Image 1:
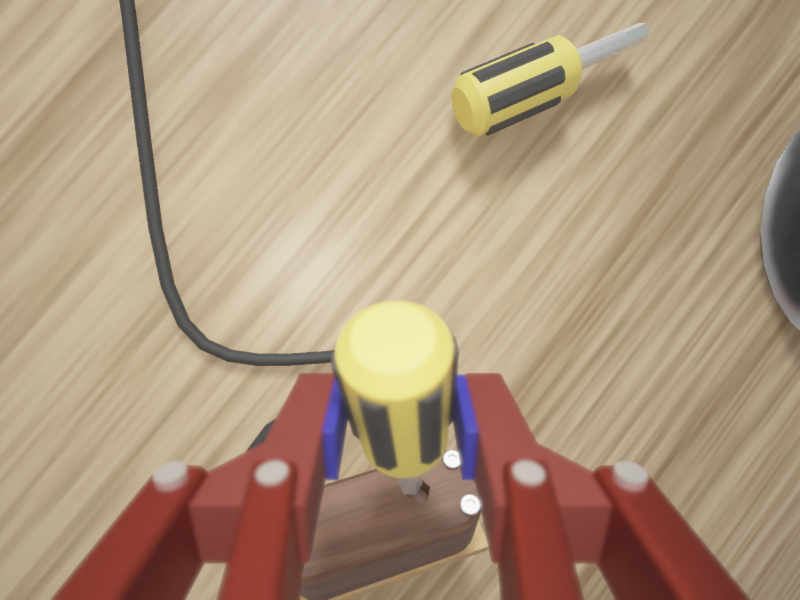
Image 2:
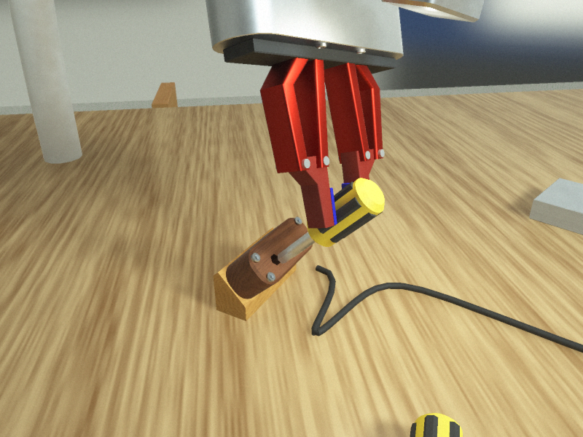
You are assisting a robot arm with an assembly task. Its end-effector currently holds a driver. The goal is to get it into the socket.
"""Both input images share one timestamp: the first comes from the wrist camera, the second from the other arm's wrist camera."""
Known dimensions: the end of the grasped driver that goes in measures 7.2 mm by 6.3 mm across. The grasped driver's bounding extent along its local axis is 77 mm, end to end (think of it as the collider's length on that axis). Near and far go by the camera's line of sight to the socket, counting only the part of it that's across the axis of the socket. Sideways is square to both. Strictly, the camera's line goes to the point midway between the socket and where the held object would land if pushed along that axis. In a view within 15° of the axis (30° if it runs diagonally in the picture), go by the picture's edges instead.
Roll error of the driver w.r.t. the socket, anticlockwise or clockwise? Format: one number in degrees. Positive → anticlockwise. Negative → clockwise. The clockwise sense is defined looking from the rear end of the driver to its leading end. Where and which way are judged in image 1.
-17
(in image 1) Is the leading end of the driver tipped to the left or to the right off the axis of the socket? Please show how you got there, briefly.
Leading end at [410, 483]
50 mm back along its center line: [401, 407]
If it were straight, that would be at [408, 399]
The difference has a component of 7.2 px to the left
At about 4.59 px/mm, that's 7.2 / 4.59 = 1.6 mm
Its rear end leans asin(1.6 / 50) = 2° that way, so its leading end points to the right
Answer: Right
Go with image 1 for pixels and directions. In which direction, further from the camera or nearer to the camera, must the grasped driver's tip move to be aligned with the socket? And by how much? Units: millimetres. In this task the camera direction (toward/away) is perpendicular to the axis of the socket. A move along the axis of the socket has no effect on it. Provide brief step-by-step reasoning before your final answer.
Image 1: leading end at [410, 483], socket at [418, 490]
Image 2: leading end at [281, 259], socket at [275, 259]
Let g be the gap along the axis, d the offset away from image 1's camera, and s the offset to the right in image 1
s ≈ -2.4 mm
In image 1 it looks 1.9 mm out along the axis: 0.33 g + 0.94 d + 0.02 s = 1.9
In image 2 it looks 3.1 mm out along the axis: 0.72 g - 0.14 d - 0.68 s = 3.1
Solving: g = 2.3 mm, d = 1.3 mm
Answer: 1.3 mm nearer
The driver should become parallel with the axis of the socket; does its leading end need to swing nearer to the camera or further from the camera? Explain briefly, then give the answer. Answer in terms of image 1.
If it were straight, the driver would be seen about 20° from end-on
It's seen about 18° from end-on
Its rear end leans 20 - 18 = 2° nearer to the camera, so its leading end points further from the camera
Answer: Nearer
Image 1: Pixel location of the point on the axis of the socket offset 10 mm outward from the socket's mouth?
[418, 478]
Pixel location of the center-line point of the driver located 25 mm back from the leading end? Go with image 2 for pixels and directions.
[308, 239]
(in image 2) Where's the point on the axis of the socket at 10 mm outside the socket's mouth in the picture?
[285, 252]
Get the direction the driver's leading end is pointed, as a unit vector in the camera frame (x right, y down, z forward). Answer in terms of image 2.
[-0.62, 0.50, 0.60]
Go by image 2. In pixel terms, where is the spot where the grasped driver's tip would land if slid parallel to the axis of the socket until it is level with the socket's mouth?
[279, 260]
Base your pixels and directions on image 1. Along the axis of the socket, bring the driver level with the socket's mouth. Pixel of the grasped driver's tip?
[410, 486]
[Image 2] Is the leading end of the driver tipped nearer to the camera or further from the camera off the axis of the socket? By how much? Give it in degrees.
2° nearer
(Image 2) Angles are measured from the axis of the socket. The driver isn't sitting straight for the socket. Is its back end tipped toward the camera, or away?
Away
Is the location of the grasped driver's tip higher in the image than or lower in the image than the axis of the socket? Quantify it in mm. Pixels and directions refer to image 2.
1.6 mm lower
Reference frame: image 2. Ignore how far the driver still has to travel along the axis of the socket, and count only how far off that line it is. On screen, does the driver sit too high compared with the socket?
No
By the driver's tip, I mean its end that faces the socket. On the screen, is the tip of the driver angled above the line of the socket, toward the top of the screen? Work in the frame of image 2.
No
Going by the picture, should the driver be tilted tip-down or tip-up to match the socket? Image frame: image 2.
tip-up
